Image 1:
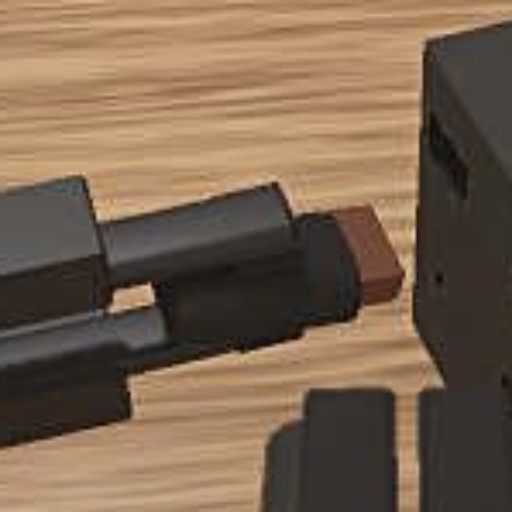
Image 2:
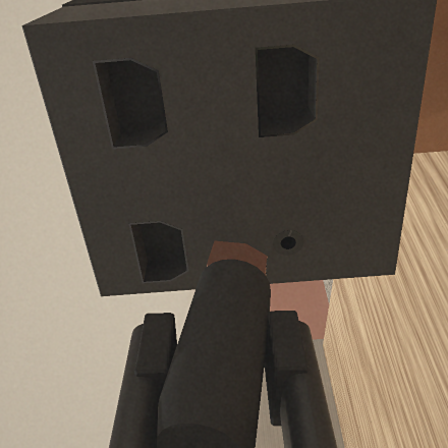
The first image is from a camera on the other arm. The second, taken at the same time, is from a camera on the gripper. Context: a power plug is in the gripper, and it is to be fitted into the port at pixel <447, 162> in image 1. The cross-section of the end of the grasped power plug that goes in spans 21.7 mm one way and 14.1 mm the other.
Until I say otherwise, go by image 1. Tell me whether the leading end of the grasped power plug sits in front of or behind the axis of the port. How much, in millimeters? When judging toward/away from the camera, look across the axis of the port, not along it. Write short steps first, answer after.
Image 1: tip at [382, 258], port at [447, 162]
Image 2: tip at [240, 275], port at [160, 252]
Let g be the gap along the axis, d the offset away from image 1's camera, and s the offset downward in image 1
s ≈ 17.3 mm
In image 1 it looks 20.0 mm out along the axis: 0.95 g + 0.31 d - 0.01 s = 20.0
In image 2 it looks 22.3 mm across the axis (right is positive): 0.9 d + 0.43 s = 22.3
Solving: g = 15.8 mm, d = 16.5 mm
Answer: Behind, 16.5 mm

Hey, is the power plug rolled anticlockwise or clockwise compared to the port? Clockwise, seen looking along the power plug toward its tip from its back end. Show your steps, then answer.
Across its tip, its midline runs from [365, 224] to [399, 294]
Matched to the port, that would run from [364, 226] to [400, 291]
So it's rolled about 4° clockwise
Answer: Clockwise

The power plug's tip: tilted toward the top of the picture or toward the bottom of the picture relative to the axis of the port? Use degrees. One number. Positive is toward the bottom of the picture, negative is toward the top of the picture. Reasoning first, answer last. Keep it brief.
Tip at [382, 258]
50 mm back along its center line: [173, 289]
If it were straight, that would be at [171, 314]
The difference has a component of 24.0 px toward the top of the picture
At about 4.56 px/mm, that's 24.0 / 4.56 = 5.3 mm
Its back end leans asin(5.3 / 50) = 6° that way, so its tip points toward the bottom of the picture
Answer: 6

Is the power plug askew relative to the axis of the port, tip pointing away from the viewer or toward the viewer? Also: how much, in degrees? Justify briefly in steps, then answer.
If it were straight, the power plug would be seen about 76° from end-on
It's seen about 67° from end-on
Its back end leans 76 - 67 = 9° toward the viewer, so its tip points away from the viewer
Answer: Away, 9°
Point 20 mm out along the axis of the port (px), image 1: [362, 183]
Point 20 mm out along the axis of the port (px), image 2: [153, 297]
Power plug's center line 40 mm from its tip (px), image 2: [213, 403]
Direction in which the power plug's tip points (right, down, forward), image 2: [0.16, -0.50, 0.85]
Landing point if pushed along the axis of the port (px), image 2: [237, 241]
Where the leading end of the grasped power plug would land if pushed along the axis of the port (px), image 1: [445, 241]
